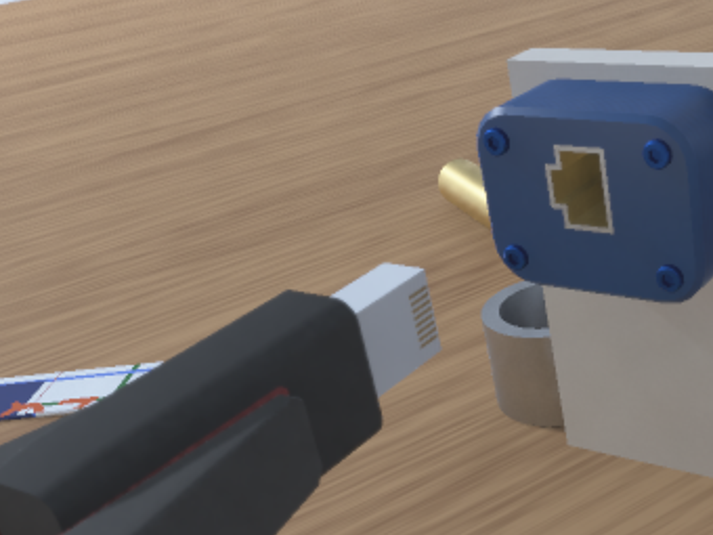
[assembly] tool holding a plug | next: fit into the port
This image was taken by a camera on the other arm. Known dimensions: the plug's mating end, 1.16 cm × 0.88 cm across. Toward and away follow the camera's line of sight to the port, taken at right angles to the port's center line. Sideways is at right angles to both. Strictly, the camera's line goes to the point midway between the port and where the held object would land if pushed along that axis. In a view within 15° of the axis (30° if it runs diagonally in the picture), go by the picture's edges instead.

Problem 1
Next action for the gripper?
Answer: It's lined up and straight, so push it straight in.

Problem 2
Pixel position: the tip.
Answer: [414, 305]

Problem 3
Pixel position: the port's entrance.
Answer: [583, 189]

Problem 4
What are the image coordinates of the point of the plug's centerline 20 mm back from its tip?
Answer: [305, 380]

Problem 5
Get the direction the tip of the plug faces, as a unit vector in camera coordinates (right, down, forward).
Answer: [0.48, -0.46, 0.75]

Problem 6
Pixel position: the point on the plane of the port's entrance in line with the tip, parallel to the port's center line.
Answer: [585, 188]

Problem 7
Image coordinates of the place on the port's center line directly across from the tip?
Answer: [413, 306]

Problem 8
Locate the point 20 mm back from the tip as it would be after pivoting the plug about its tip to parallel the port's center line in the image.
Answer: [305, 380]

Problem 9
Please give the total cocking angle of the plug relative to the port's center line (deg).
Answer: 0°
